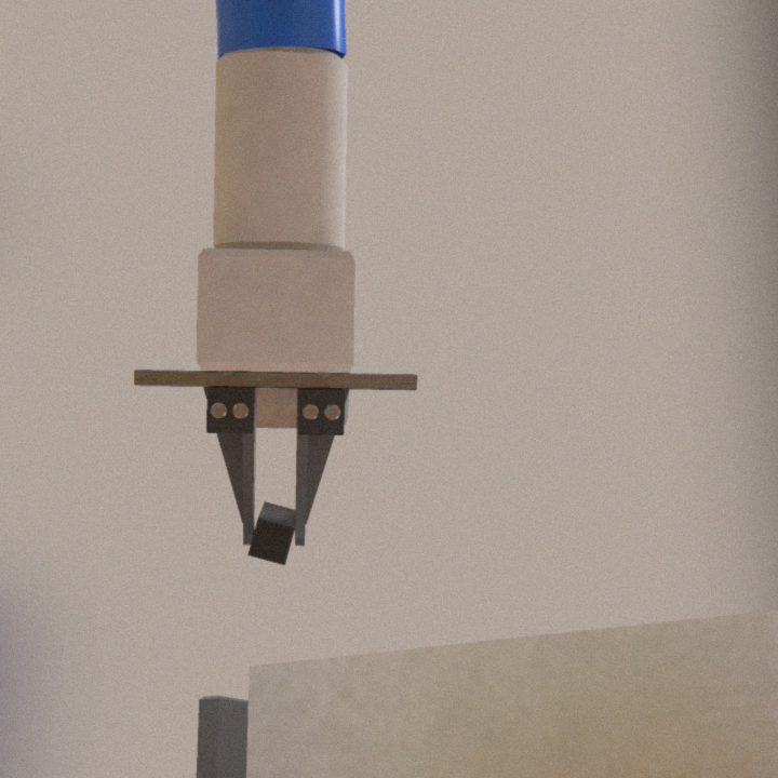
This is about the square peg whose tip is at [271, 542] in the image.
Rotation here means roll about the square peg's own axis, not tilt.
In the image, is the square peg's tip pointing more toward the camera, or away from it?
toward

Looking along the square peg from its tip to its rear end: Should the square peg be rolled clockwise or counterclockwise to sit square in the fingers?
counterclockwise

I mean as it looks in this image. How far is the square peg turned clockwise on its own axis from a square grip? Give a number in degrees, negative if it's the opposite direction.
14

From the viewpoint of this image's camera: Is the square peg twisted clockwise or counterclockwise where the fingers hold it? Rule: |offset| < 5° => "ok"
clockwise

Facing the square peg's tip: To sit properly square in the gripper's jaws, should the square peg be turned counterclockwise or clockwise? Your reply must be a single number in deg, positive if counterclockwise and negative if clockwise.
14
